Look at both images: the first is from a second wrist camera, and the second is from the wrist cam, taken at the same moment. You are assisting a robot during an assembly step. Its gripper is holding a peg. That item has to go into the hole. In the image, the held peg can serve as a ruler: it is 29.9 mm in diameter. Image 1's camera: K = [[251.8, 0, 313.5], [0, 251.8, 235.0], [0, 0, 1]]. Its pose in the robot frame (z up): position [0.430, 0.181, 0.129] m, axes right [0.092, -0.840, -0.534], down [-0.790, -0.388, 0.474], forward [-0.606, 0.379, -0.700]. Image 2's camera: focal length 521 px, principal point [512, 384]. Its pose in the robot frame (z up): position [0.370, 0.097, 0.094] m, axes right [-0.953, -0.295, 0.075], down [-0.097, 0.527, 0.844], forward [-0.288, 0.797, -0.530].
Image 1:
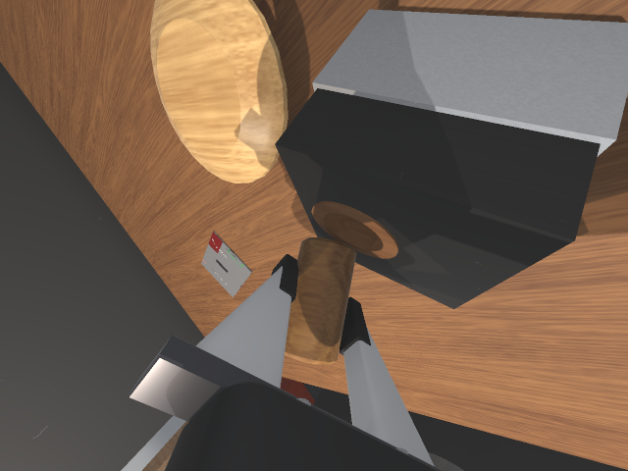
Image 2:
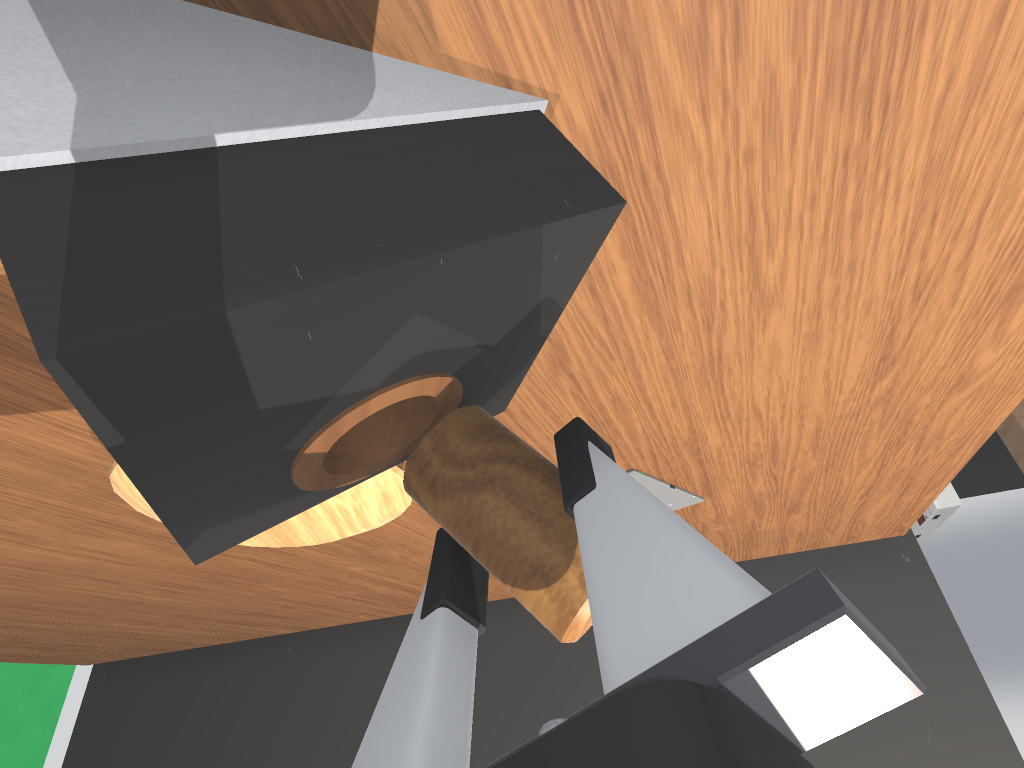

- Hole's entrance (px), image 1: [352, 233]
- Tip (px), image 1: [329, 244]
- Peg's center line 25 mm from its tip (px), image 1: [319, 291]
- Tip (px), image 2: [442, 447]
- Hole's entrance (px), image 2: [384, 436]
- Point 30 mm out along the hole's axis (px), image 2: [451, 545]
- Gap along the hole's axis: 5.1 mm
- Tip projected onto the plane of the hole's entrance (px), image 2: [432, 432]
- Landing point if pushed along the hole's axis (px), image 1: [334, 237]

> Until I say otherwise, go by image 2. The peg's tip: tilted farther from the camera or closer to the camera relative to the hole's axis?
Farther

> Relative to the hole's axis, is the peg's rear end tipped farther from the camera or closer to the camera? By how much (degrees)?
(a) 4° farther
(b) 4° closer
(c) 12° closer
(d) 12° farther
c

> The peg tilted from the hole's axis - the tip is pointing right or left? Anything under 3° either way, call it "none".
Left

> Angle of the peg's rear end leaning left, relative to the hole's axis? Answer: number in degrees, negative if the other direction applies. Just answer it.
-13

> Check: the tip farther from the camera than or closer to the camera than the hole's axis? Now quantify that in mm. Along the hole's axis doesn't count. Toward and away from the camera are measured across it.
17.0 mm farther

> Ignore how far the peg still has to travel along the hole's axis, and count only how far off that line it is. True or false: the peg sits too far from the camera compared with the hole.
True

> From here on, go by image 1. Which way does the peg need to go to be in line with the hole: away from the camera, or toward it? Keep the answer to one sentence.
It needs to go toward the camera.
